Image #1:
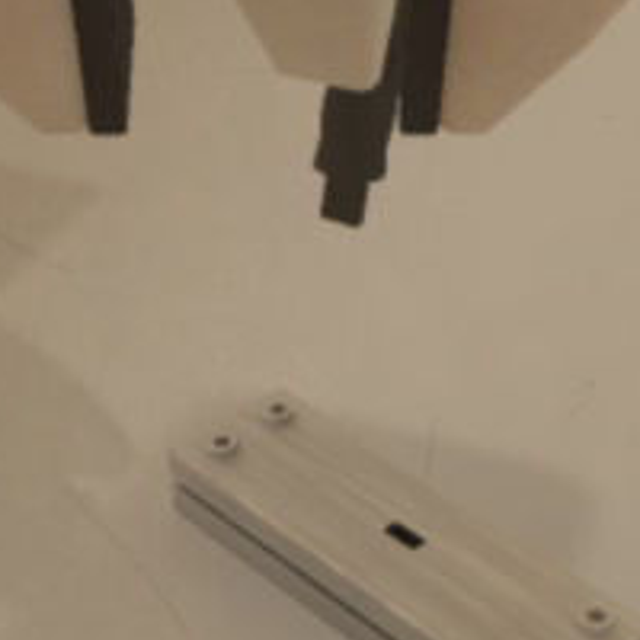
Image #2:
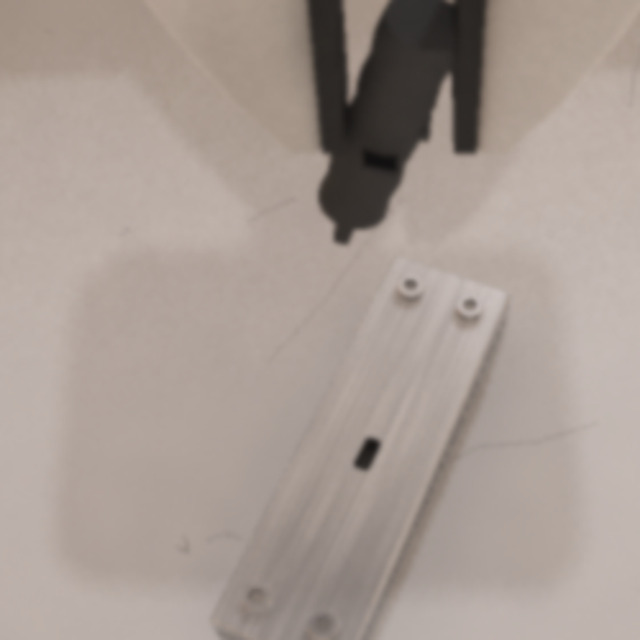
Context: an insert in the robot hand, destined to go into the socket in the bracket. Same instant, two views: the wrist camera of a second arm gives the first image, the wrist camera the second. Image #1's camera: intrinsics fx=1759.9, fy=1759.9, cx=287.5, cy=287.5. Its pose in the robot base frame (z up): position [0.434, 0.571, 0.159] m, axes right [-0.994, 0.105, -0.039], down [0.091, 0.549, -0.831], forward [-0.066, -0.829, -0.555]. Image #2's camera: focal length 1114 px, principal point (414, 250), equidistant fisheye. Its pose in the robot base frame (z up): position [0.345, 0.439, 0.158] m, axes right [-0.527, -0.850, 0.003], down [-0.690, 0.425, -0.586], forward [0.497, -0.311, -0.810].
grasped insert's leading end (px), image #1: (341, 221)
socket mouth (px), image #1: (404, 535)
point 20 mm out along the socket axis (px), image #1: (404, 408)
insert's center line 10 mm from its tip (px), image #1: (354, 135)
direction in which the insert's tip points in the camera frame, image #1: [-0.14, 0.92, 0.37]
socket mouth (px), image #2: (367, 453)
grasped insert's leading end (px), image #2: (342, 227)
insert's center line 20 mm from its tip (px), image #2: (383, 122)
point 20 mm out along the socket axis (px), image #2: (362, 387)
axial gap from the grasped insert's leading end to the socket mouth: 45.4 mm
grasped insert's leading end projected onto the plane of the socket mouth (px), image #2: (357, 412)
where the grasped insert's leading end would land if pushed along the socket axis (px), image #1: (349, 529)
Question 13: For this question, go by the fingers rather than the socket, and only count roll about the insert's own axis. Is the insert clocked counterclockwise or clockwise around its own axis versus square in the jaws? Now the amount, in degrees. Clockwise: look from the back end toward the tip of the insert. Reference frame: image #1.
3° clockwise
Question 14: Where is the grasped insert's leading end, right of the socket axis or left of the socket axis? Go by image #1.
left
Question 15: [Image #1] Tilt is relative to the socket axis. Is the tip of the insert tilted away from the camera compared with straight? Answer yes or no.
no
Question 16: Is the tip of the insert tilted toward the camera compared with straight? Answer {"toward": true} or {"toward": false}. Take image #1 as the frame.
{"toward": true}
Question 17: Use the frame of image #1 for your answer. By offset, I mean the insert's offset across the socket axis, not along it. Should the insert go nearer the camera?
Yes
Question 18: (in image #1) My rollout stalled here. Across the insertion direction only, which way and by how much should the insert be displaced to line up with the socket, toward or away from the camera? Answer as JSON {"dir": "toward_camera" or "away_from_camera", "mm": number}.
{"dir": "toward_camera", "mm": 1.3}
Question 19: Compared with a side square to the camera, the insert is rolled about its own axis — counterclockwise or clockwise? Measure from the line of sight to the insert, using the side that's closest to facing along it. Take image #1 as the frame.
clockwise
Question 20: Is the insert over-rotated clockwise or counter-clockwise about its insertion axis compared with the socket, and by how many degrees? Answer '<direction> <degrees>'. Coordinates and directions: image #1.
counter-clockwise 19
